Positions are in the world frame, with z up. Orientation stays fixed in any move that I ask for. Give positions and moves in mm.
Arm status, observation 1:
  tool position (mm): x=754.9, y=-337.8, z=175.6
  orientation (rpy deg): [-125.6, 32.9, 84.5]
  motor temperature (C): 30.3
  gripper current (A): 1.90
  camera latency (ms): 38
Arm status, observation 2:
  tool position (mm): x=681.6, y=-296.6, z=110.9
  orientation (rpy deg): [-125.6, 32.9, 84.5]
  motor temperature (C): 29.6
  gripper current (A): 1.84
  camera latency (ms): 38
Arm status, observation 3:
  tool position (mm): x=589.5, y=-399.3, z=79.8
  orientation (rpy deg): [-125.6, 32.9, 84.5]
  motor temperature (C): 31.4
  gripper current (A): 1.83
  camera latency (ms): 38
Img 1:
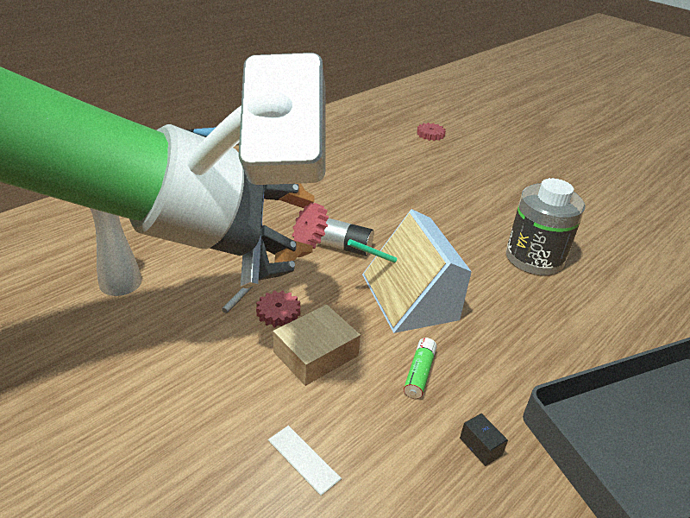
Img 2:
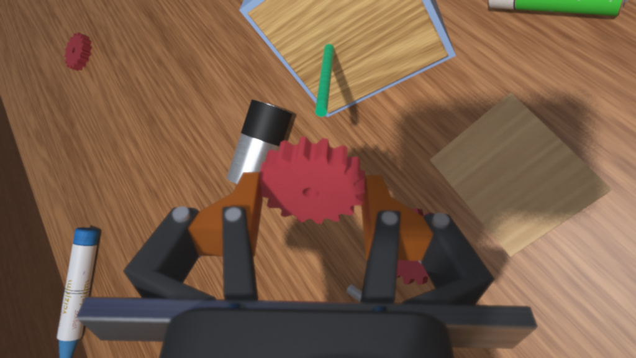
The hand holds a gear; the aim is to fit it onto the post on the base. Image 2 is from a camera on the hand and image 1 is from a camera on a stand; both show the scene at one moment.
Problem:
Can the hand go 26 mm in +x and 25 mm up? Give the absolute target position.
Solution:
x=615.5, y=-399.3, z=104.8
